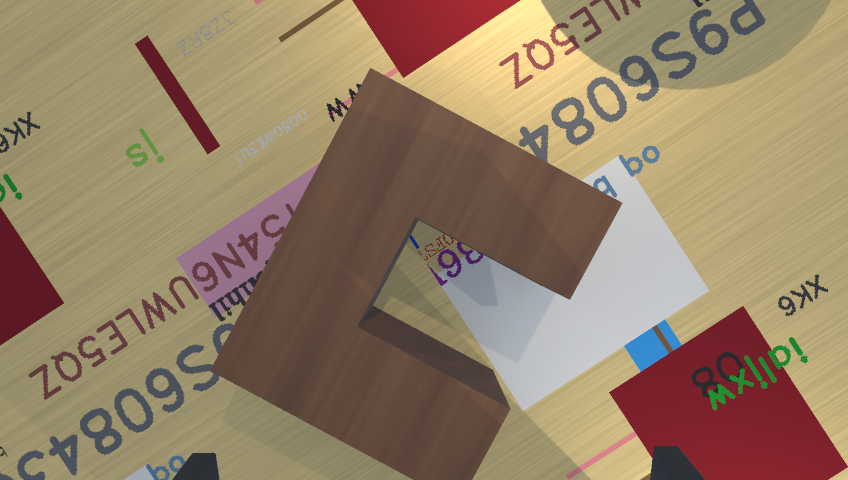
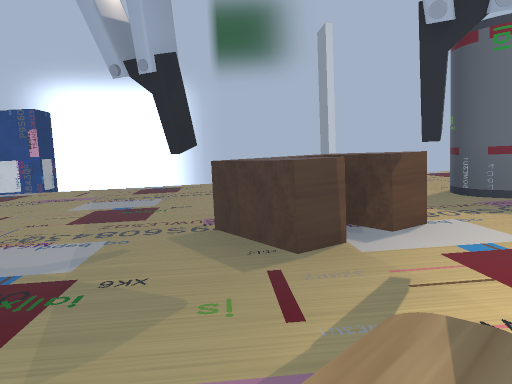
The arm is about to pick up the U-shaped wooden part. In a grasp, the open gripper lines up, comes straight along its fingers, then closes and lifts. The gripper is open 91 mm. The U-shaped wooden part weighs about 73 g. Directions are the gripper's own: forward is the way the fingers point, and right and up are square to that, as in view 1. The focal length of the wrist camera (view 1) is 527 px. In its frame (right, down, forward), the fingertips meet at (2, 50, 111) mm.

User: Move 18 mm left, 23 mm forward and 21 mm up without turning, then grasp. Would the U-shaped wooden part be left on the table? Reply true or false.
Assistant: false

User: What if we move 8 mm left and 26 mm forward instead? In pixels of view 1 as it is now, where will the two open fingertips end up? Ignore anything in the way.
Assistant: (227, 407) and (579, 401)

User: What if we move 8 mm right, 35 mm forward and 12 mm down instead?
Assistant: (300, 425) and (624, 420)

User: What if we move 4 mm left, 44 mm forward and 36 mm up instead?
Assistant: (248, 255) and (582, 249)
